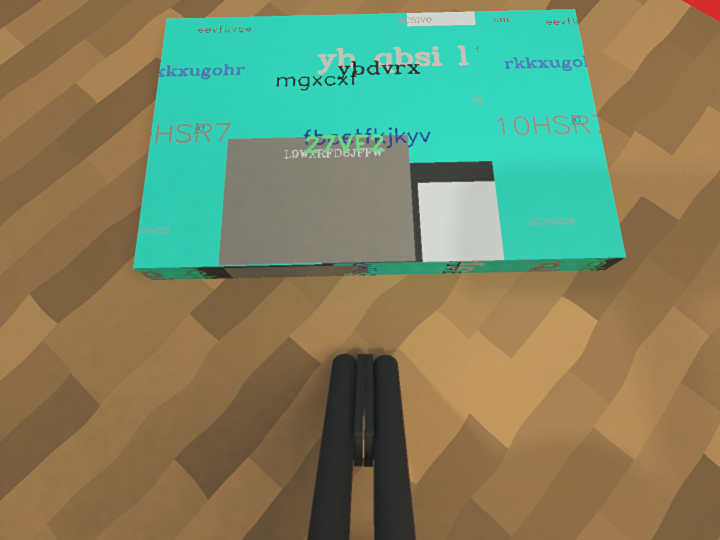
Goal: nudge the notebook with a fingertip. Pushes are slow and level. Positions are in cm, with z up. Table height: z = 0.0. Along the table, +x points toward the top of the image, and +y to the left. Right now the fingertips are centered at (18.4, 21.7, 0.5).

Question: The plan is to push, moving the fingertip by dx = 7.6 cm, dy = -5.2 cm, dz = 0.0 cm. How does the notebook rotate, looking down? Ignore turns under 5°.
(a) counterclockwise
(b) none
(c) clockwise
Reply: a

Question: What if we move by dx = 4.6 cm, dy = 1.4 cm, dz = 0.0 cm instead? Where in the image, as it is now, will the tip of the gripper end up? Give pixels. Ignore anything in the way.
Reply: (321, 223)

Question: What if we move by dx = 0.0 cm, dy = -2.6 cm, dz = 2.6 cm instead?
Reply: (472, 356)
